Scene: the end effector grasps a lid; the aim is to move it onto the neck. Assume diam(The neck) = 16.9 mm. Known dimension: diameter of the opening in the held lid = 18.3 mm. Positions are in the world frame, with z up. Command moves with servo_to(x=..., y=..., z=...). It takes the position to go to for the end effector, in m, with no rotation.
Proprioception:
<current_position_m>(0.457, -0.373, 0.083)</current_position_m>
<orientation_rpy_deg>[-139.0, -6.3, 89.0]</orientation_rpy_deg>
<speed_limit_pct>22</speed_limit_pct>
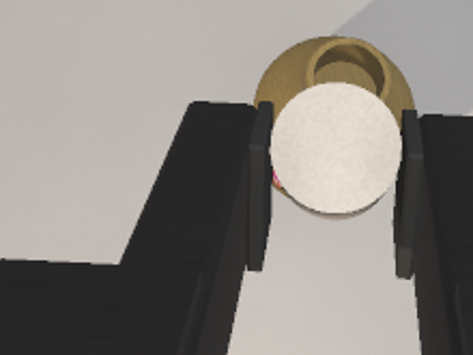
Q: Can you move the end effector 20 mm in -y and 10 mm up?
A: servo_to(x=0.457, y=-0.393, z=0.093)
